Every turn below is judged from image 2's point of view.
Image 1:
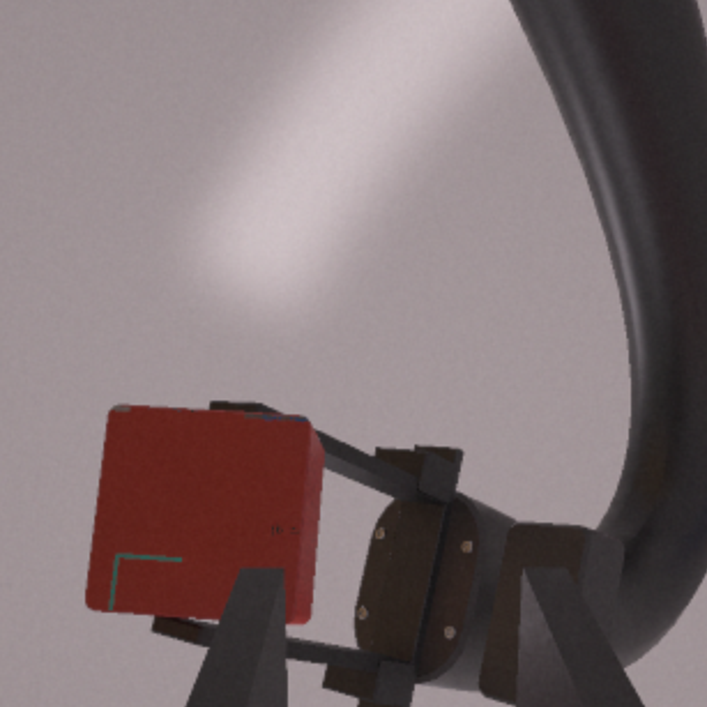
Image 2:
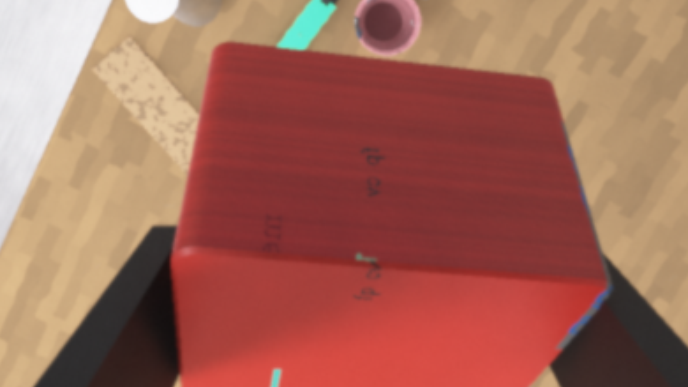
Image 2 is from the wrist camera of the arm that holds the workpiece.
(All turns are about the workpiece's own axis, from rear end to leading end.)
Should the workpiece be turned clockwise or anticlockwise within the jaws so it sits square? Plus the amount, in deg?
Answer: 8° anticlockwise

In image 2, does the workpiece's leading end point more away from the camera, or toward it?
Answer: Away
